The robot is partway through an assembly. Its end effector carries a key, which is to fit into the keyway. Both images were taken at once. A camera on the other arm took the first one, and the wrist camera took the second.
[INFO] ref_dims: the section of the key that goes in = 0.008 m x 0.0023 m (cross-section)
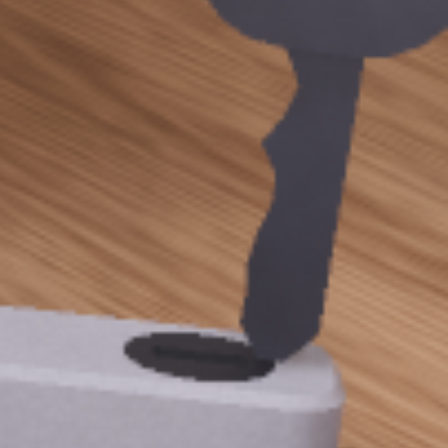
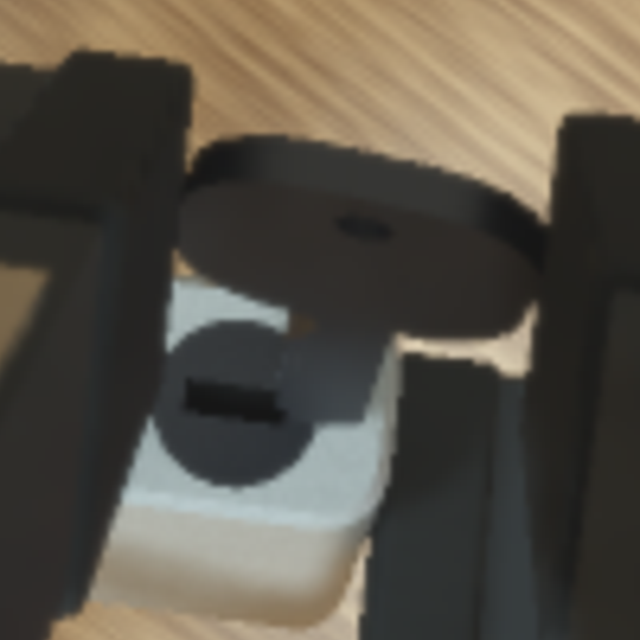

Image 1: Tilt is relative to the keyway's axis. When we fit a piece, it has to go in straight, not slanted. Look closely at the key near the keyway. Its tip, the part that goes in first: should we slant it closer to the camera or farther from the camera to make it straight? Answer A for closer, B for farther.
B

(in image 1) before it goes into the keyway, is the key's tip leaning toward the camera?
yes

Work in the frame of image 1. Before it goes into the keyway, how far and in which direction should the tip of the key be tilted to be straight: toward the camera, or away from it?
6° away from the camera

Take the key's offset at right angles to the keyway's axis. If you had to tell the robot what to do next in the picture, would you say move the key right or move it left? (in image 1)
I'd say move it left.

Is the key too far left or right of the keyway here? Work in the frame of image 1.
right
